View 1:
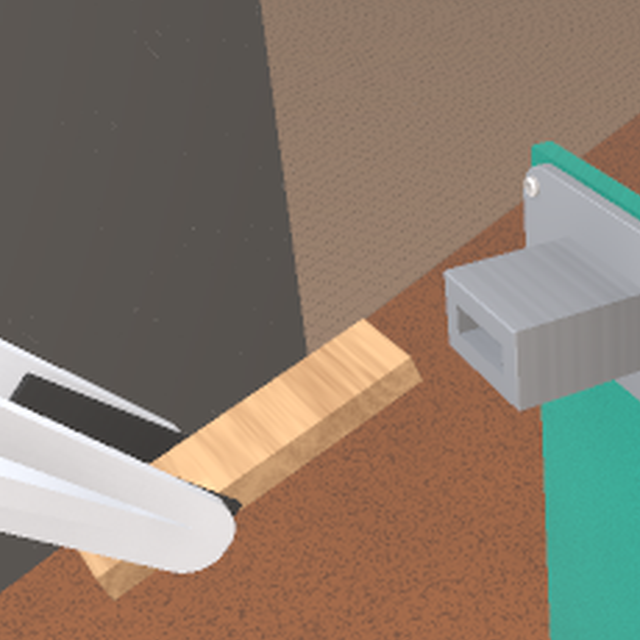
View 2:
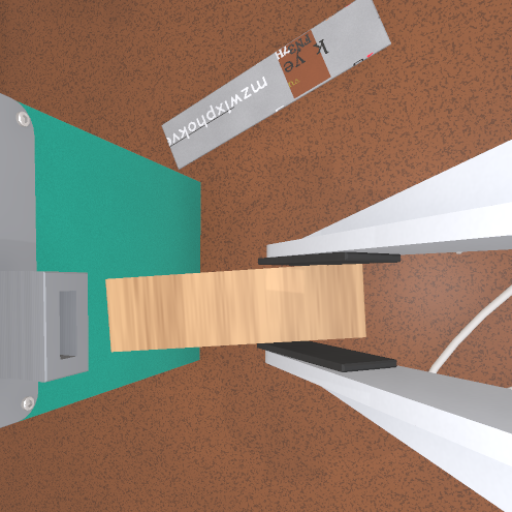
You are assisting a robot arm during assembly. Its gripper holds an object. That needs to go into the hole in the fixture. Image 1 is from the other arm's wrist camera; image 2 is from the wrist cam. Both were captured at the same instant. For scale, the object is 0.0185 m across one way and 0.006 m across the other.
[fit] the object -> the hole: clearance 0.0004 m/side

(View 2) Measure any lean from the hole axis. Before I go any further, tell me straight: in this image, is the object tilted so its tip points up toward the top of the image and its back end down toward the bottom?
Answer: No
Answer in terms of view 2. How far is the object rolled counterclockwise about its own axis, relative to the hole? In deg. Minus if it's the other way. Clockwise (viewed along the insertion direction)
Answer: 0.0
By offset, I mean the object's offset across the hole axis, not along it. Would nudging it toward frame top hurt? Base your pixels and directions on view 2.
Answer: Yes
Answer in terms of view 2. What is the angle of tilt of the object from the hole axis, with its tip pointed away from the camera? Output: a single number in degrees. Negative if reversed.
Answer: -18.0
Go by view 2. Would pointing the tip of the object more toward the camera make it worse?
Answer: Yes
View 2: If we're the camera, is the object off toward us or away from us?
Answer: toward us
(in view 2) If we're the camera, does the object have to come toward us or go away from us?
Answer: away from us
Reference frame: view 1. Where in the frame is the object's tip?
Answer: (392, 348)
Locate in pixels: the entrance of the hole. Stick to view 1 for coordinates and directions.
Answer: (479, 339)
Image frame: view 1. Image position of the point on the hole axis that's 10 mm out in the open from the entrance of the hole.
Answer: (433, 353)
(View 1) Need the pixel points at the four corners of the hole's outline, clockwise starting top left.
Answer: (456, 304), (501, 345), (503, 375), (458, 333)
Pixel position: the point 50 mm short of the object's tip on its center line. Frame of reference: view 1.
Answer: (159, 511)
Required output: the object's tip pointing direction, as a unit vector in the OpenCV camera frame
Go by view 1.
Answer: [0.76, -0.56, 0.33]
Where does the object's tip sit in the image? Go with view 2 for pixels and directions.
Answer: (112, 315)
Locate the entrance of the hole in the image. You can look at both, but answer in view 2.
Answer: (68, 324)
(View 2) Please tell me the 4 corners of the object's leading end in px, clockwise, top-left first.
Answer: (105, 279), (113, 279), (118, 348), (110, 352)
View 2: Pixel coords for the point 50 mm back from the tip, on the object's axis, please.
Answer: (305, 302)
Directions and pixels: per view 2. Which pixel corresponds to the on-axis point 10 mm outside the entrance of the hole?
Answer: (96, 326)
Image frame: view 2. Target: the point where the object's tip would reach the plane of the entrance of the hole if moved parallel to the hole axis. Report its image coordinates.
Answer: (52, 312)
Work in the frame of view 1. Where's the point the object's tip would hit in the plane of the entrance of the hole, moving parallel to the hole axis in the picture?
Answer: (487, 320)
